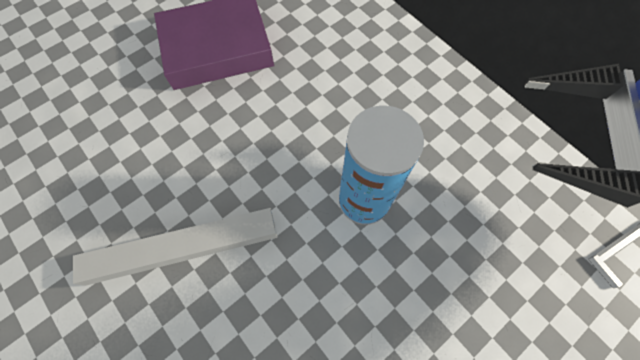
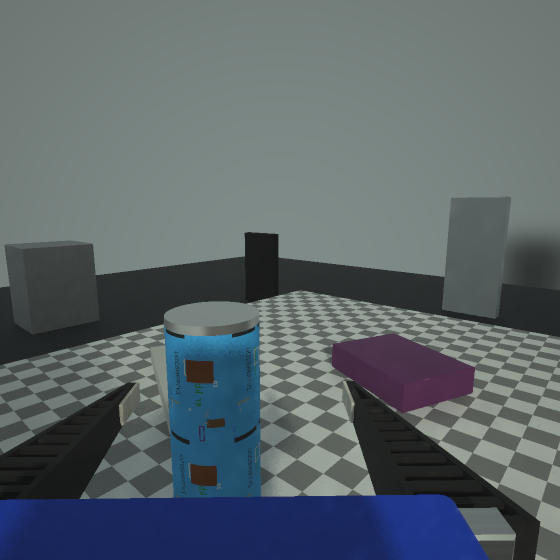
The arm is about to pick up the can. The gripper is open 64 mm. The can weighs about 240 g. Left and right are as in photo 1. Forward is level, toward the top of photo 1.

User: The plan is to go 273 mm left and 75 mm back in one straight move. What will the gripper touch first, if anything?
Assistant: The can
